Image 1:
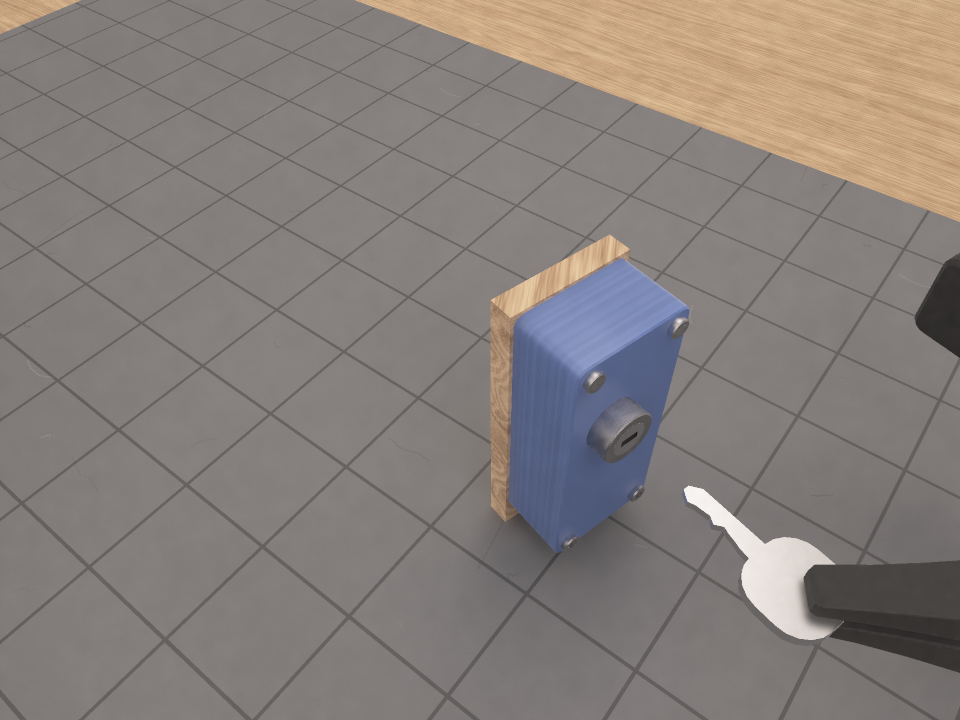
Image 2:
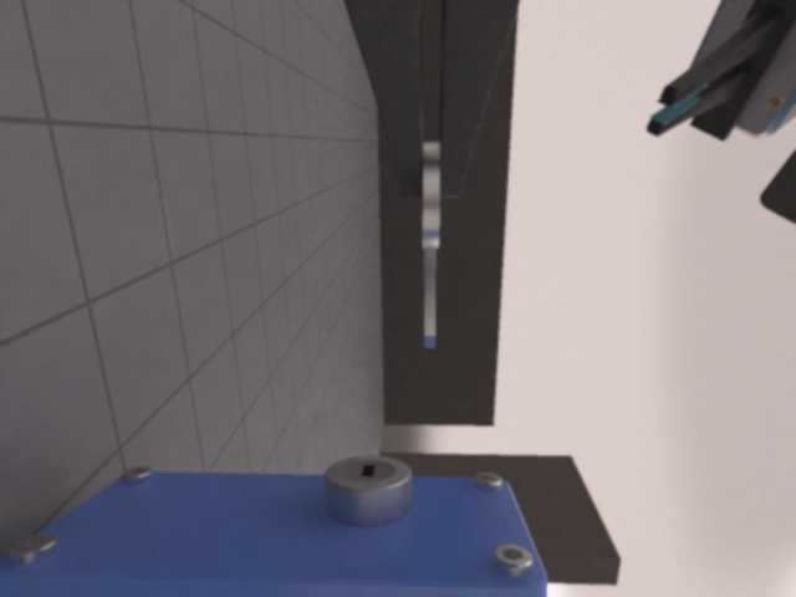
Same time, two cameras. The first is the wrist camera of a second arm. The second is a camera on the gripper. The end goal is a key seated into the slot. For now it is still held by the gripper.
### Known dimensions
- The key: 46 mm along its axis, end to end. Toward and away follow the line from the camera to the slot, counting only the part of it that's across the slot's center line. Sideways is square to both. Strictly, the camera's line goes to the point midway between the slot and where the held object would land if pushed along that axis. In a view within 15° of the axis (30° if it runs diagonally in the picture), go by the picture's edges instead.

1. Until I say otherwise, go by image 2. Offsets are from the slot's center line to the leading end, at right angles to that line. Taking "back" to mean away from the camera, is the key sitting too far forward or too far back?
too far back
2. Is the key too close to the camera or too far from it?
Too far
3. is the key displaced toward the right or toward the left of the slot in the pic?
toward the right
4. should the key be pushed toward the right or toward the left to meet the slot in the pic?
toward the left
